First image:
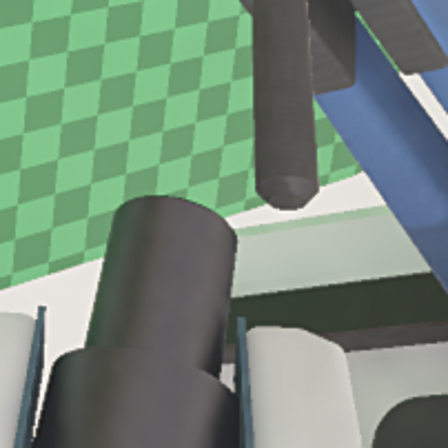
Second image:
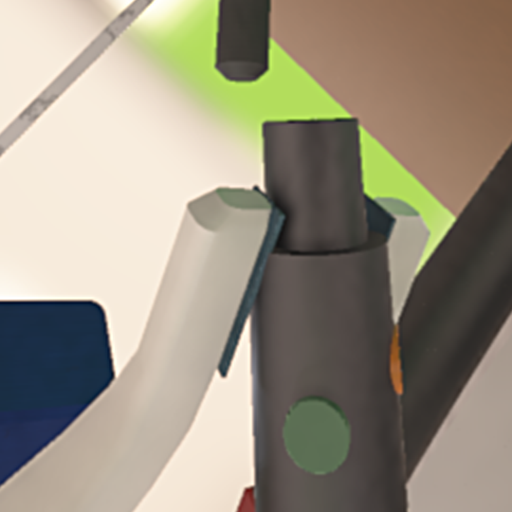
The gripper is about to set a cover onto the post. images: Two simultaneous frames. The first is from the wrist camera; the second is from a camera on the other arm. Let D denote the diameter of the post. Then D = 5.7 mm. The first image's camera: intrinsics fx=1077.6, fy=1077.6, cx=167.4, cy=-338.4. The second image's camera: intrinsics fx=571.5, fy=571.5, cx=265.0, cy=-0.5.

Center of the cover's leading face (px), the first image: [175, 227]
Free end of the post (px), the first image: [287, 202]
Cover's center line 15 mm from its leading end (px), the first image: [139, 428]
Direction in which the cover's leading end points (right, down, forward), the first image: [0.18, -0.58, 0.80]
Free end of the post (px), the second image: [241, 78]
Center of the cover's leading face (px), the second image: [309, 119]
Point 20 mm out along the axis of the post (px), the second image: [232, 294]
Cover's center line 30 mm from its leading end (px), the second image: [326, 421]
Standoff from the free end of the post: 0.3 cm
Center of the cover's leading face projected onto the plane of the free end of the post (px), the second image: [309, 93]
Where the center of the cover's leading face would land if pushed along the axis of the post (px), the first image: [176, 192]
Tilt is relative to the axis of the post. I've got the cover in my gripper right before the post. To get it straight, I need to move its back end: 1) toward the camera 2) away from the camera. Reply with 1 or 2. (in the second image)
1
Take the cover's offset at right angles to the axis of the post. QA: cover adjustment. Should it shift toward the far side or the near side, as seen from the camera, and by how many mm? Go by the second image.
Near side, 6 mm
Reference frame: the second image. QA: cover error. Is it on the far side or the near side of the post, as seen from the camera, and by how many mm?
Far side, 6 mm
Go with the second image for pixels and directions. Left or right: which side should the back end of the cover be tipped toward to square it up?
Left
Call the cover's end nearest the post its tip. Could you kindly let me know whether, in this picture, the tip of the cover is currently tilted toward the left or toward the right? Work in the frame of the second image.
The tip is tilted toward the left.
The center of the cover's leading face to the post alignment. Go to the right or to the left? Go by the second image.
Left
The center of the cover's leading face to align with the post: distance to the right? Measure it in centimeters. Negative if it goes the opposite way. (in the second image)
-0.7
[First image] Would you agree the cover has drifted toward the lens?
Yes
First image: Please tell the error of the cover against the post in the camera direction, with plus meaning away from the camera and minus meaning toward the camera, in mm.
-2 mm
